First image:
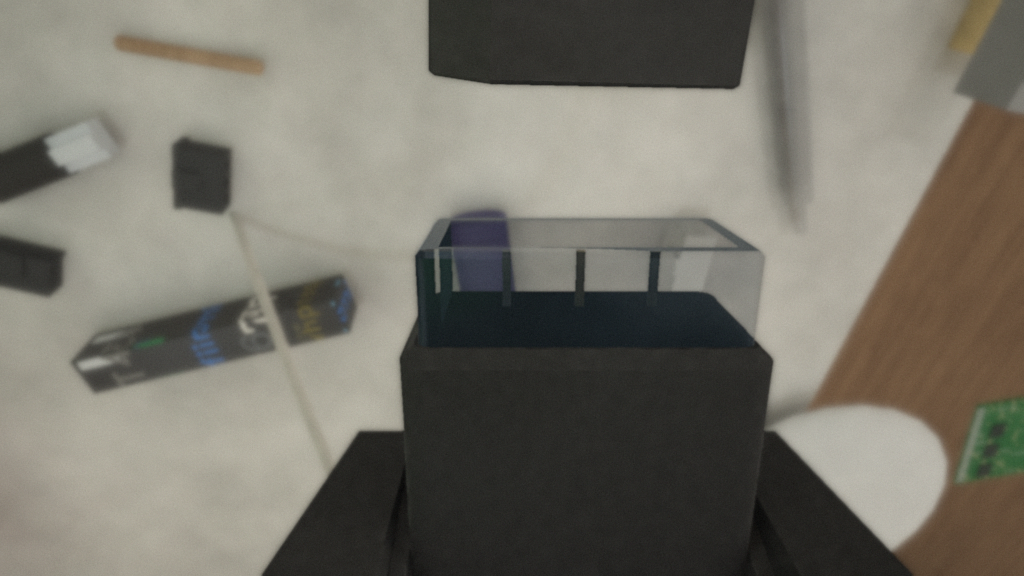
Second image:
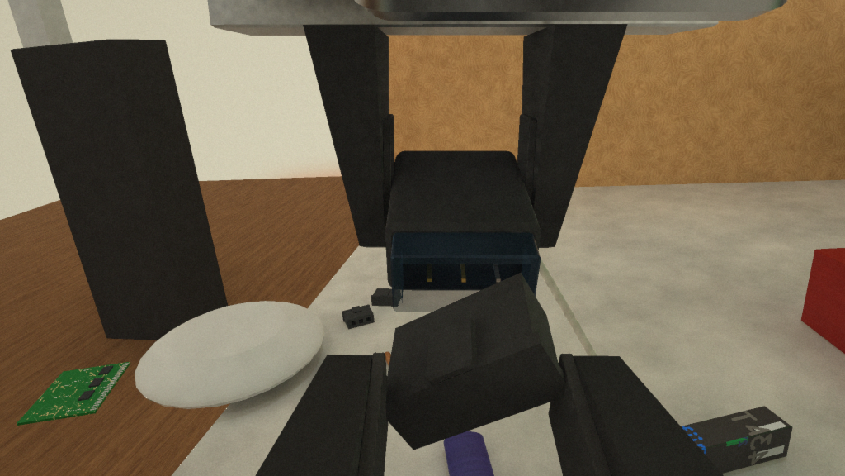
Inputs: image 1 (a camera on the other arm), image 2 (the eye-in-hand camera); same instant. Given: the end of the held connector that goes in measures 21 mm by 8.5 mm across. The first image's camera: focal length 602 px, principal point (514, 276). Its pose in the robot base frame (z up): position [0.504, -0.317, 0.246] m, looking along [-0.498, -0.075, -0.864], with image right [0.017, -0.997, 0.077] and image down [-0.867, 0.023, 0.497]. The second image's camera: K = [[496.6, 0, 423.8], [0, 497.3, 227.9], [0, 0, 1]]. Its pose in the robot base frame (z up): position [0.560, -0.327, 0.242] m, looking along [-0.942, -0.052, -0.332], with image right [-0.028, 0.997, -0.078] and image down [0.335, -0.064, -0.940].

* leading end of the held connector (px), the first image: (590, 83)
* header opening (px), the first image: (581, 232)
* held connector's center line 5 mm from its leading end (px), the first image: (597, 5)
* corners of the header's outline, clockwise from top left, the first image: (451, 220), (700, 220), (738, 247), (438, 247)
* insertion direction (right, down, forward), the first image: [0.00, 0.96, 0.30]
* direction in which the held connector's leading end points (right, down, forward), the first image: [-0.05, 0.93, 0.35]
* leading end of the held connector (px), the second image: (469, 320)
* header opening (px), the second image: (464, 285)
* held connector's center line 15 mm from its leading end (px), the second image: (471, 398)
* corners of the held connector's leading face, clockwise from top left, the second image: (395, 326), (520, 271), (546, 313), (424, 363)
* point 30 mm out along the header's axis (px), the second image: (478, 442)
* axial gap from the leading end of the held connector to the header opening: 11.3 mm
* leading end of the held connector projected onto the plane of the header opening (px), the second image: (464, 274)
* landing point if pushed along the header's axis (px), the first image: (585, 240)
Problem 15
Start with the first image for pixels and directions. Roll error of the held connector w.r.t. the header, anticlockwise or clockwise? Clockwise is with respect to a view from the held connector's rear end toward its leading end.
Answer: anticlockwise
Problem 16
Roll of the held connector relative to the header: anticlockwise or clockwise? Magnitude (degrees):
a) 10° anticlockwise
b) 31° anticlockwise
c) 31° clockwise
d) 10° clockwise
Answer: b
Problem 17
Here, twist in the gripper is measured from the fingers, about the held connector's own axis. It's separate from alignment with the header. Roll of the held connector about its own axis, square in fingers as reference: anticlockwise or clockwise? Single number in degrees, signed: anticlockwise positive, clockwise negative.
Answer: 31
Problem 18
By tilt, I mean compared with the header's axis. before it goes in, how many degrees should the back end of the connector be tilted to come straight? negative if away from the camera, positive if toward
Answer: -3°
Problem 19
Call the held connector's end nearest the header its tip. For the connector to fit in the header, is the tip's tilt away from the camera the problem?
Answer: Yes
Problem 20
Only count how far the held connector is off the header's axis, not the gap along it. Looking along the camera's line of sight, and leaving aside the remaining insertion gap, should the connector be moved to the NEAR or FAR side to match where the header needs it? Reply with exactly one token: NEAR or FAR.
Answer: FAR
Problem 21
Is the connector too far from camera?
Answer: No
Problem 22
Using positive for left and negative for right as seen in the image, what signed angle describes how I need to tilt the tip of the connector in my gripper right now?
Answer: -3°
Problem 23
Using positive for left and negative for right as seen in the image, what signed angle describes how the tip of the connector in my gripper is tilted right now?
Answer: 3°
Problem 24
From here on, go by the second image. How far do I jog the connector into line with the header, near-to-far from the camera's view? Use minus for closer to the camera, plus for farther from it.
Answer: +2.5 mm
